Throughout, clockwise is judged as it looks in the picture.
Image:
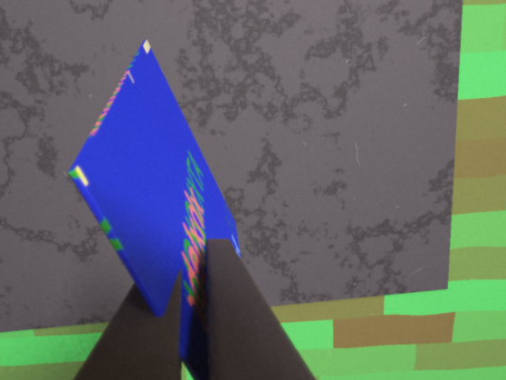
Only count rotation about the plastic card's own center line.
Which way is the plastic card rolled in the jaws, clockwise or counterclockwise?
counterclockwise
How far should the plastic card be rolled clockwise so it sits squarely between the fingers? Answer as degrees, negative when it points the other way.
+25
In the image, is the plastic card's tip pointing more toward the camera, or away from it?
away
